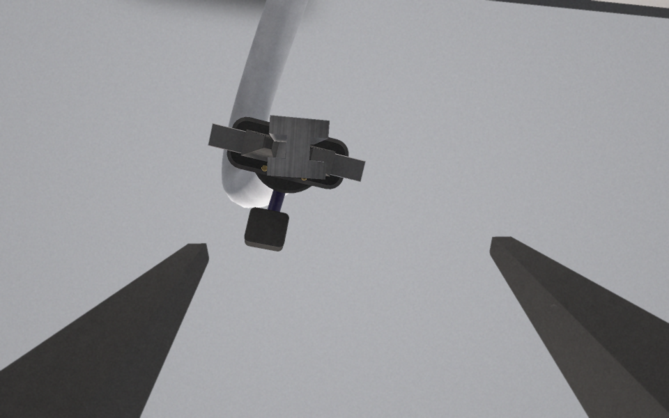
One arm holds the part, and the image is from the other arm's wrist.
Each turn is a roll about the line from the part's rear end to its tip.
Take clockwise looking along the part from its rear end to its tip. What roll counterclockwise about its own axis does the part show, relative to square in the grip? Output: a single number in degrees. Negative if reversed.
-9
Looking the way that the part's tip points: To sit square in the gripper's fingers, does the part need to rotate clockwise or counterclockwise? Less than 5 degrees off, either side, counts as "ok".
Counterclockwise
